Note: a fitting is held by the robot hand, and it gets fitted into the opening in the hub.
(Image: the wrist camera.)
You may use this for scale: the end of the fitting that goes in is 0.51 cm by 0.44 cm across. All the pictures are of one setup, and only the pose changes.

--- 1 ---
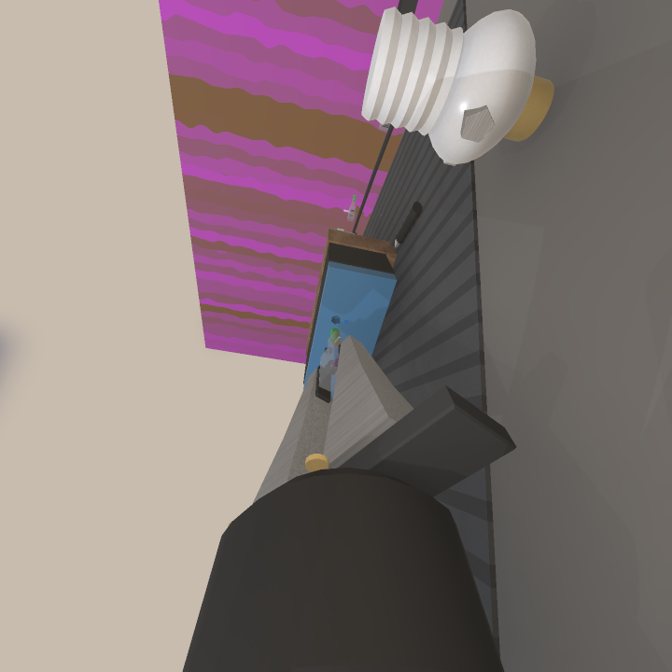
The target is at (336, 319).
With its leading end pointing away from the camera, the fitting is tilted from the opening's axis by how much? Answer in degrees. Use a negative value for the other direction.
0
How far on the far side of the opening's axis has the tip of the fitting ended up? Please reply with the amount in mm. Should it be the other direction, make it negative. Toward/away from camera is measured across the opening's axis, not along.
2.4

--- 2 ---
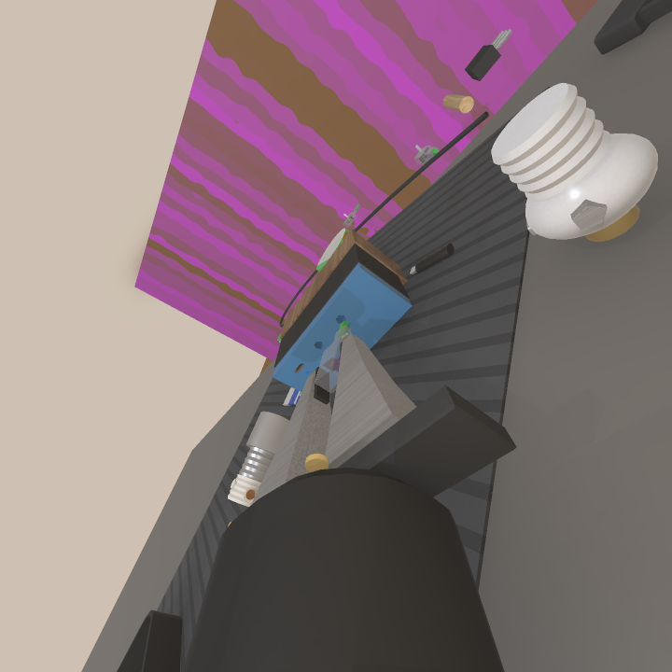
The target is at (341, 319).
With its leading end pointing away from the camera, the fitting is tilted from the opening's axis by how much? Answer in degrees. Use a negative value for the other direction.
-8
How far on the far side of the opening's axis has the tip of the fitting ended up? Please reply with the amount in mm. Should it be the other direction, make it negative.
-1.1

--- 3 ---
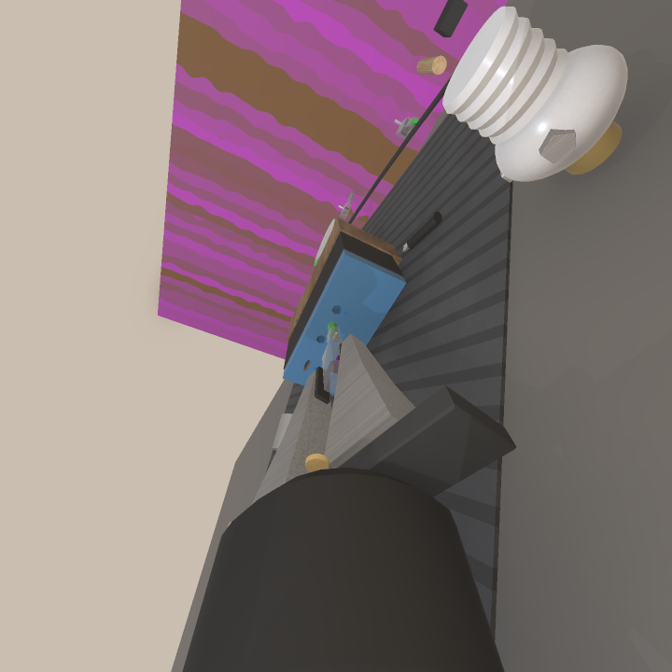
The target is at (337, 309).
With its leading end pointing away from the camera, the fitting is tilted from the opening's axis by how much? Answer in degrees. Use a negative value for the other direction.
-8
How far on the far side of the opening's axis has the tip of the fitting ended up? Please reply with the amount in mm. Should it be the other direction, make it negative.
4.7

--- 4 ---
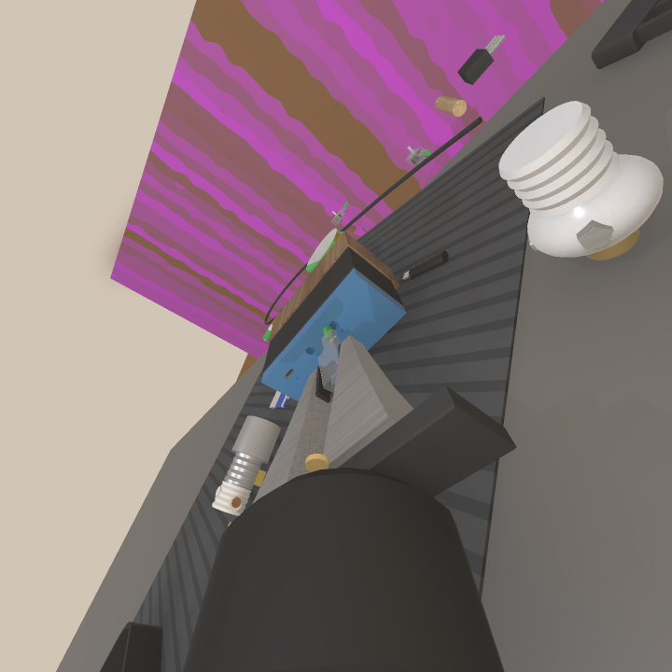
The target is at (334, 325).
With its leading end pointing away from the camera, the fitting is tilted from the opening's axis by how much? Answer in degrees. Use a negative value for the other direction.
-3
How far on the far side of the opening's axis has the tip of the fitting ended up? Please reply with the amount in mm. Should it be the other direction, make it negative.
0.8

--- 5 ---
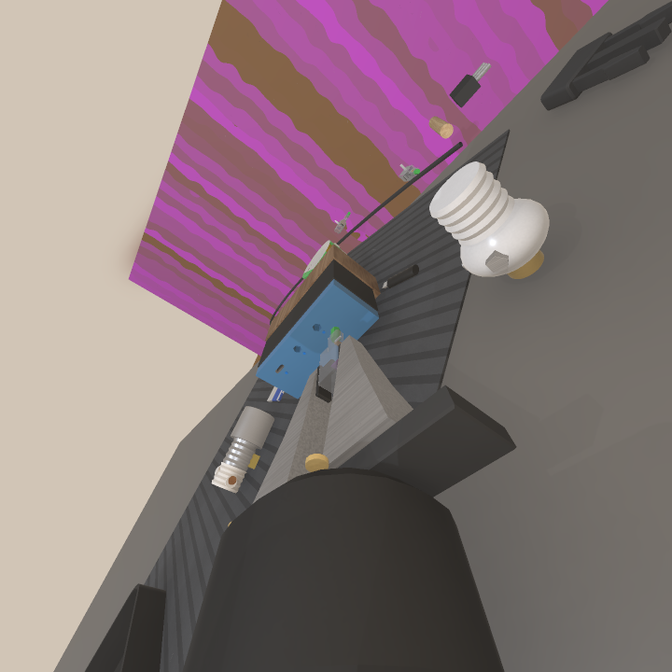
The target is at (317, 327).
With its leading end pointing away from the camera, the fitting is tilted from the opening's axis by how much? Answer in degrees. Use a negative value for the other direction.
-1
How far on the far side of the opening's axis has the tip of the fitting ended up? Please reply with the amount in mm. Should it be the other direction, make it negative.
-13.6
